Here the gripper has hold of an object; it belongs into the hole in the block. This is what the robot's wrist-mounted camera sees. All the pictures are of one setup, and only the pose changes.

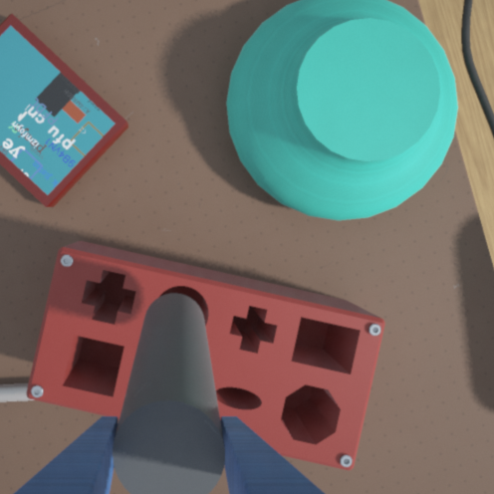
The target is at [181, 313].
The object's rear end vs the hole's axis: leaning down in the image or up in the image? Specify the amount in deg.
Down, 5 deg

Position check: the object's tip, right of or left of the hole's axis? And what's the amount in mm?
Left, 3.4 mm
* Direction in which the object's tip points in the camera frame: [0.02, -0.07, 1.00]

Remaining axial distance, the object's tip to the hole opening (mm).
Hard to tell from nearly end-on: about 3 to 26 mm. A side view would help.

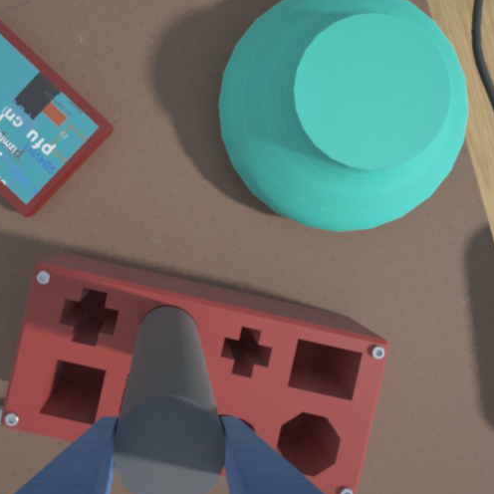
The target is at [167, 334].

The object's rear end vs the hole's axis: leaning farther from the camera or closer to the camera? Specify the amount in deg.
0 deg

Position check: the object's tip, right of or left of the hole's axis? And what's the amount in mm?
0.0 mm
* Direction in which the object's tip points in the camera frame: [-0.01, 0.00, 1.00]
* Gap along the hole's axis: 2.6 mm

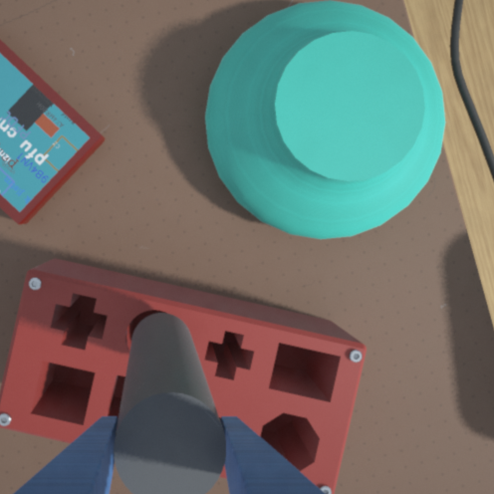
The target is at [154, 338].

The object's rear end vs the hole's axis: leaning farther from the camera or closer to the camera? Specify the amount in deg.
Closer, 2 deg

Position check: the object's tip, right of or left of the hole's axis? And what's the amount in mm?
Right, 3.5 mm
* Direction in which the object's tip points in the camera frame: [-0.04, 0.03, 1.00]
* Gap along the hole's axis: 11.4 mm

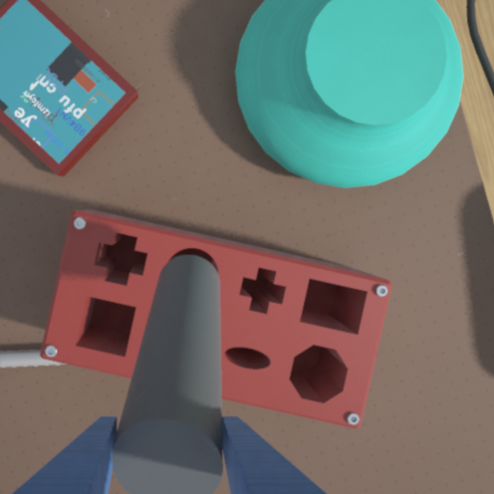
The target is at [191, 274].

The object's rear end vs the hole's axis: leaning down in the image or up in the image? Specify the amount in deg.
Down, 17 deg

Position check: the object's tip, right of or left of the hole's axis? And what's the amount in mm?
Left, 2.5 mm
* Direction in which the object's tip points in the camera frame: [0.10, -0.29, 0.95]

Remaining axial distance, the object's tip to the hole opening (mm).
Hard to tell from nearly end-on: about 11 to 34 mm. A side view would help.

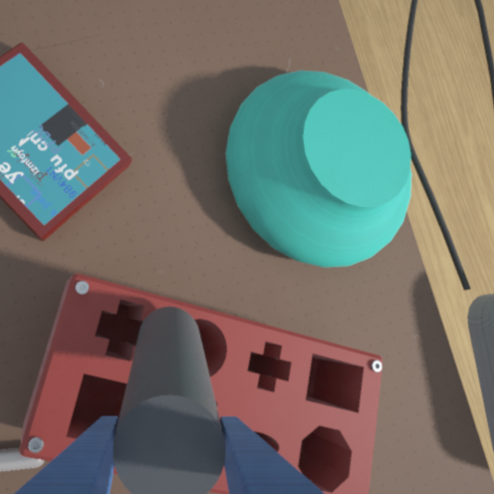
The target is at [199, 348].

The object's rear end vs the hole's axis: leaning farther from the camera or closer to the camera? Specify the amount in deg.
Closer, 12 deg

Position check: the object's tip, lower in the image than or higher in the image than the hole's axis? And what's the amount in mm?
Higher, 2.1 mm
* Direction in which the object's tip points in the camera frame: [0.00, 0.00, 1.00]
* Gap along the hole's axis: 6.1 mm

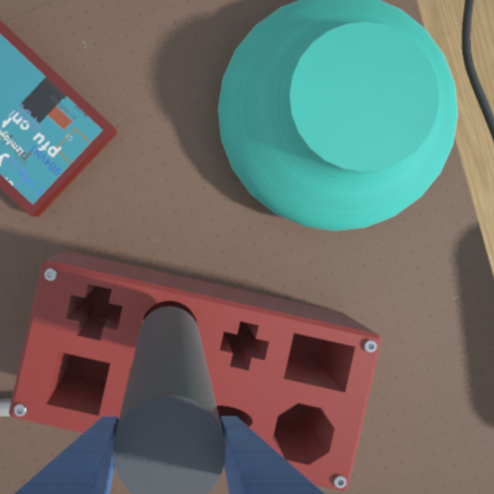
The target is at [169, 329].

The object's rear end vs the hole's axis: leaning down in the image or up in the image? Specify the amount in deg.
0 deg

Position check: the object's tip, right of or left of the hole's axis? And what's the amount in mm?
0.0 mm
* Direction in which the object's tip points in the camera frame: [0.00, 0.00, 1.00]

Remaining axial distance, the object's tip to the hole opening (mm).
Hard to tell from nearly end-on: about 0 to 18 mm. A side view would help.
